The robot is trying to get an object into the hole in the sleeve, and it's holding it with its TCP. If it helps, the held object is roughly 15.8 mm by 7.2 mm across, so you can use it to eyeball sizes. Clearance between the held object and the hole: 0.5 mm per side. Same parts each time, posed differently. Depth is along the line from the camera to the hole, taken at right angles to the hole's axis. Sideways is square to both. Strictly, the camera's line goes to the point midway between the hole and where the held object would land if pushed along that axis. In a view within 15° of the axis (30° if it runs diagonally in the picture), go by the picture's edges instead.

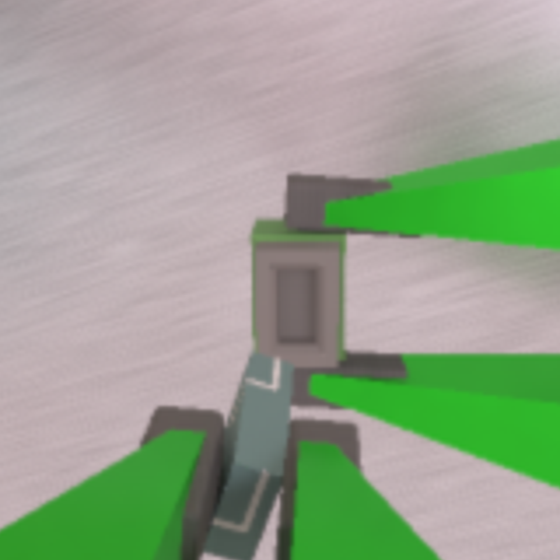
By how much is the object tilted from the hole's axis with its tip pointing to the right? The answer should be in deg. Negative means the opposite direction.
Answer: -1
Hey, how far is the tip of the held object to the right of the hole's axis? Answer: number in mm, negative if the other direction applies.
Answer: -5
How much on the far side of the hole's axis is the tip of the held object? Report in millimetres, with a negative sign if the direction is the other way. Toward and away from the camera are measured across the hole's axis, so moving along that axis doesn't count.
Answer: 1
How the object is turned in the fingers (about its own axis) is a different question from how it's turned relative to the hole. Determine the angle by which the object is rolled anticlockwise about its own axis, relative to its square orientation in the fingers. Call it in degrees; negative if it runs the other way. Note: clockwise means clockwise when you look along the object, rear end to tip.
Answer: -14
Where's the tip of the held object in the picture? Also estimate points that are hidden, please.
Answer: (258, 396)
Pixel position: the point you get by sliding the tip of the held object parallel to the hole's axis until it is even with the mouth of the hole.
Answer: (274, 310)
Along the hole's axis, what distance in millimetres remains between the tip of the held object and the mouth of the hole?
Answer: 46 mm

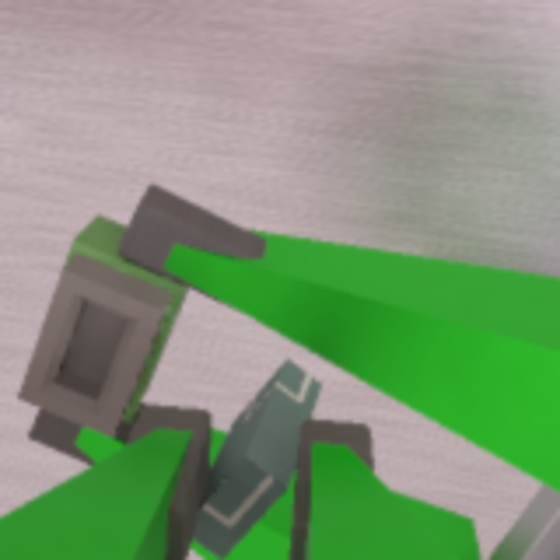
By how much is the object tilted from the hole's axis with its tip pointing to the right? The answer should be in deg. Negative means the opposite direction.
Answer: 4
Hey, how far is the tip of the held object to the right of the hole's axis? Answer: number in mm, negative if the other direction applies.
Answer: 32
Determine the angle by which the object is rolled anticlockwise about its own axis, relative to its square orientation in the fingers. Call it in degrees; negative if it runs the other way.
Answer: -32
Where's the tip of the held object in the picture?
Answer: (277, 403)
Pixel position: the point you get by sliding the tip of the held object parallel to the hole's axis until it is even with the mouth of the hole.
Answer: (277, 401)
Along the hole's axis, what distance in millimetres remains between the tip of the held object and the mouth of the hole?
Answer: 1 mm

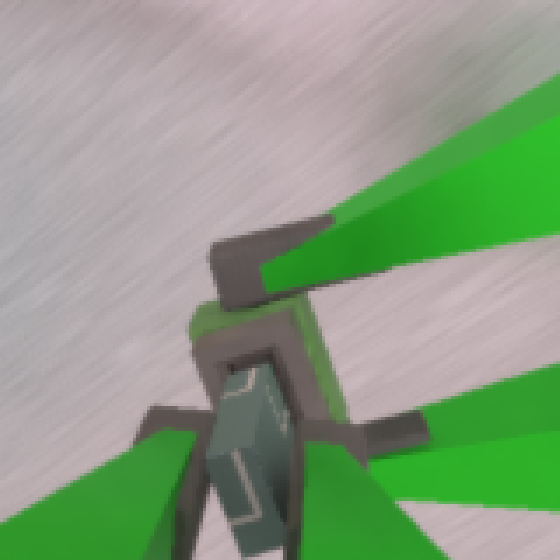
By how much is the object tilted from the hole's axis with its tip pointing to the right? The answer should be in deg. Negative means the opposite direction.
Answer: 0
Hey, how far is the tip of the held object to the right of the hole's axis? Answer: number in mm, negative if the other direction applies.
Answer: 0
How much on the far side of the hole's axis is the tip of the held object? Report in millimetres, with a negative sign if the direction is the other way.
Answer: 0
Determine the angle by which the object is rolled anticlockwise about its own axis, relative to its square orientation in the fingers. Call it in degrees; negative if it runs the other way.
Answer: 24
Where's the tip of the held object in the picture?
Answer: (265, 411)
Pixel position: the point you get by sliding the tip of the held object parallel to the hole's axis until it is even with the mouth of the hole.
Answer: (266, 406)
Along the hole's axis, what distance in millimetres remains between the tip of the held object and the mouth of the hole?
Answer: 2 mm

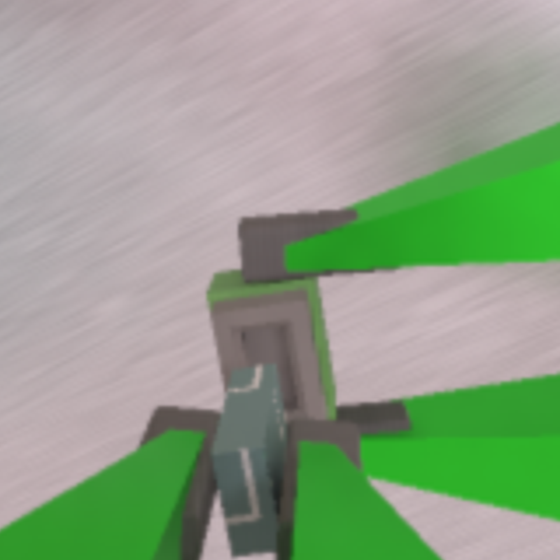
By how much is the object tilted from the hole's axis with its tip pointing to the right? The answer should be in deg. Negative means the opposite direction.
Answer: 0
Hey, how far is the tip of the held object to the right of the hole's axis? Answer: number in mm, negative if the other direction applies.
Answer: 0
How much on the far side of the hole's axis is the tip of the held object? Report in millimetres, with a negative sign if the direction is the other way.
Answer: 0
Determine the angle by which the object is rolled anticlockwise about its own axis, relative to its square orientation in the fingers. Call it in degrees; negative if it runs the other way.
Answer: 14
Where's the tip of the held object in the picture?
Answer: (262, 410)
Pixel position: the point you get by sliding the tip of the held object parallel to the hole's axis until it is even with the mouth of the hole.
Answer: (268, 373)
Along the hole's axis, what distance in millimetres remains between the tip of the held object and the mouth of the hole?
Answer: 17 mm

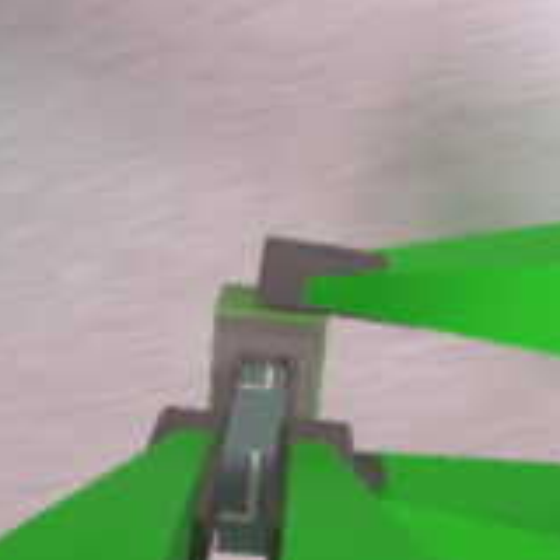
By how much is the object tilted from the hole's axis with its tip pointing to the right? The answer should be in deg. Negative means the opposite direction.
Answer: 0
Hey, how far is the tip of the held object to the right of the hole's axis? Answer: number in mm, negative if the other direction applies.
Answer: 0
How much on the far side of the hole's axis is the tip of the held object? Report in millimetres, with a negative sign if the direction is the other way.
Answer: -3
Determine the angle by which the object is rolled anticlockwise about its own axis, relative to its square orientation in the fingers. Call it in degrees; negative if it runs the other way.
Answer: 0
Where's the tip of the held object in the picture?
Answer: (262, 410)
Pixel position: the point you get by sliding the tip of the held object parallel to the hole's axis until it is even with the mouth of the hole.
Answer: (265, 391)
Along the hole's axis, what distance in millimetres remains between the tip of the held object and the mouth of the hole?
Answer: 8 mm

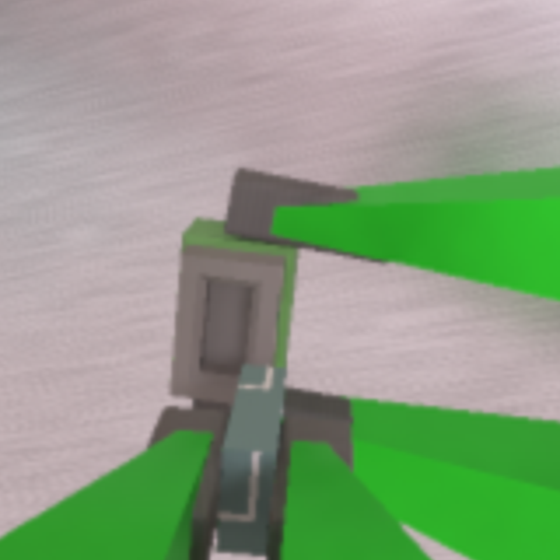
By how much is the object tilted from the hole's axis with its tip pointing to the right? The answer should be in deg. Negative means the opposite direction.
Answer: -3
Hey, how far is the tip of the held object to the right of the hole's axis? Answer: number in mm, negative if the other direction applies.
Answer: 10
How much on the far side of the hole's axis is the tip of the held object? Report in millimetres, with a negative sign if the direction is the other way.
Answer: 7
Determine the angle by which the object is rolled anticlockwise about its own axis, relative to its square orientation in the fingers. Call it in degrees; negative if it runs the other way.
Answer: 0
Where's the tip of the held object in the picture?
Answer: (261, 410)
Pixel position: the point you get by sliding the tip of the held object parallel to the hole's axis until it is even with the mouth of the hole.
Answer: (267, 388)
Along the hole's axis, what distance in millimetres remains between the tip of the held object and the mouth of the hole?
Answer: 10 mm

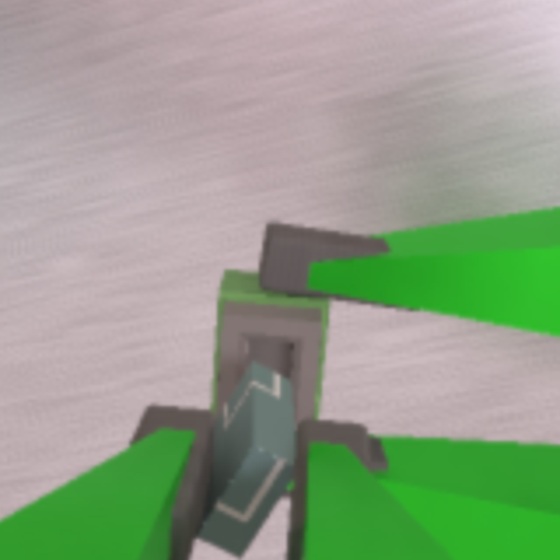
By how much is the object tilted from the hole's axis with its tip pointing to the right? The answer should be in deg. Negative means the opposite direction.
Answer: -3
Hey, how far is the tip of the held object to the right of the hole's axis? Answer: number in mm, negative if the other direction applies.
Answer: -3
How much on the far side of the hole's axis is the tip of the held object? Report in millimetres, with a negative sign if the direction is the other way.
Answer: 0
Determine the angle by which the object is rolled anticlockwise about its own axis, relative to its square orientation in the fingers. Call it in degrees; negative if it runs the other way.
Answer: -26
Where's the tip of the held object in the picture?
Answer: (247, 409)
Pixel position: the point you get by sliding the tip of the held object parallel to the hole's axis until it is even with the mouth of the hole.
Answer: (251, 383)
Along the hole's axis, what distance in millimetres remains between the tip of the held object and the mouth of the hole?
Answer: 11 mm

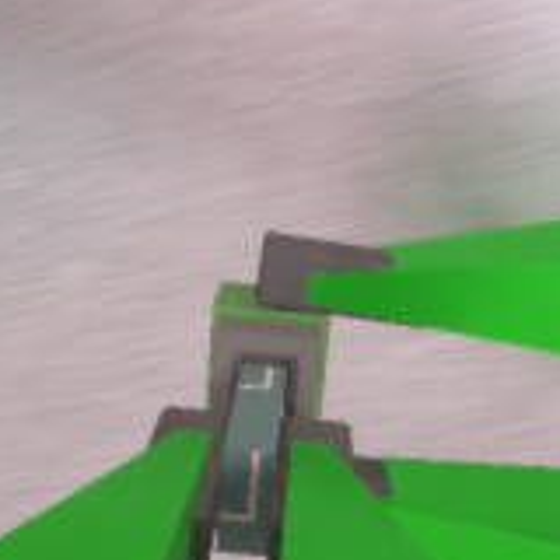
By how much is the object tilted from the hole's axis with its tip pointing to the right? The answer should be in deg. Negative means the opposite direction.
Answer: 0
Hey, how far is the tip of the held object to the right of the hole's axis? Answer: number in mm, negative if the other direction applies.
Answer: 0
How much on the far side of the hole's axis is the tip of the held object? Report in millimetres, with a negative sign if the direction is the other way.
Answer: 0
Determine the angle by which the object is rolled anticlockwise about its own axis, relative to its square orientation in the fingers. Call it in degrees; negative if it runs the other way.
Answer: 0
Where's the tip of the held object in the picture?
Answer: (261, 410)
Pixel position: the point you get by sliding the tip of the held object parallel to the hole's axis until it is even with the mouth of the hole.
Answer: (261, 408)
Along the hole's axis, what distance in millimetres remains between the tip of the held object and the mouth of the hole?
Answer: 1 mm
